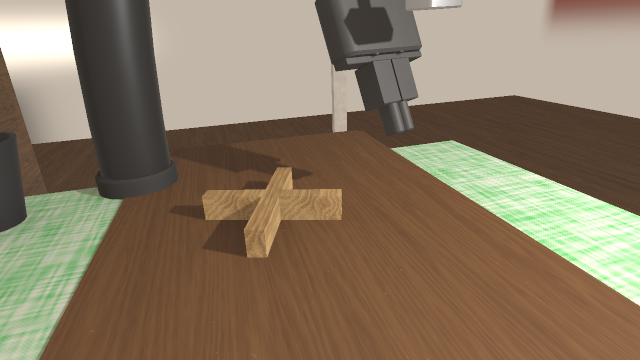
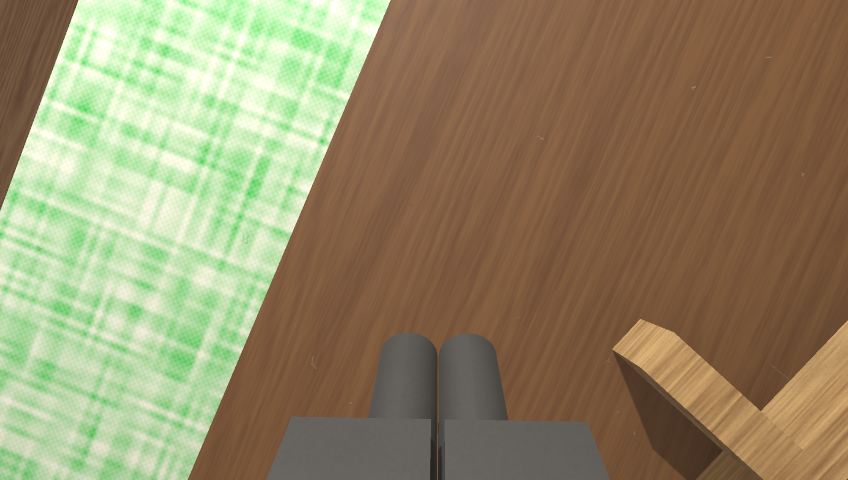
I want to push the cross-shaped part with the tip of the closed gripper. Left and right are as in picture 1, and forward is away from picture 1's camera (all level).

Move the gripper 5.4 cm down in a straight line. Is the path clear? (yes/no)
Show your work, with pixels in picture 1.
Path of the gripper's tip: (400, 132) to (398, 183)
Height above the table: 6.9 cm to 1.5 cm
Nothing is in the way.
Answer: yes
